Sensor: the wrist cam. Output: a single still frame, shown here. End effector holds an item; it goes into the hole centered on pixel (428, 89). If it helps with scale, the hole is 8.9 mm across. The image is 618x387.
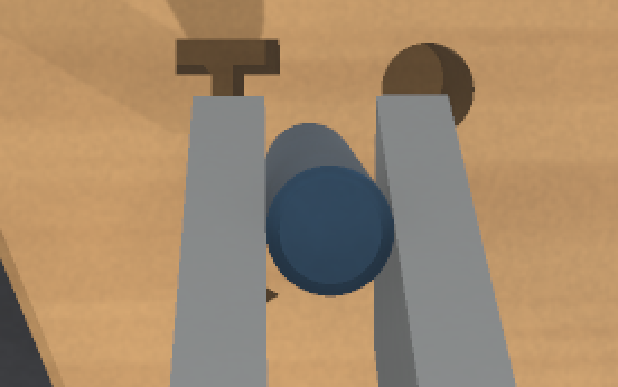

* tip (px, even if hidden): x=309, y=167
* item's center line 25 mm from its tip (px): x=316, y=189

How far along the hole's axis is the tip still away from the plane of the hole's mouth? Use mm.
Hard to tell when looking along the axis: probably 0 to 15 mm. A look from the side would settle it.
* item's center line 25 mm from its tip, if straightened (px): x=338, y=199
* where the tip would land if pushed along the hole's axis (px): x=300, y=158

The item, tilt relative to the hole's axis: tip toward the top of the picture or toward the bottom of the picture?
down

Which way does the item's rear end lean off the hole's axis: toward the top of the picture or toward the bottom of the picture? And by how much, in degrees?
1.8° up

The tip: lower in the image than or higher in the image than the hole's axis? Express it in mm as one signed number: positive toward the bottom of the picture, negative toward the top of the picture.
6

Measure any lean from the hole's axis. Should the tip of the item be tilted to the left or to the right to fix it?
The tip should be tilted to the left.
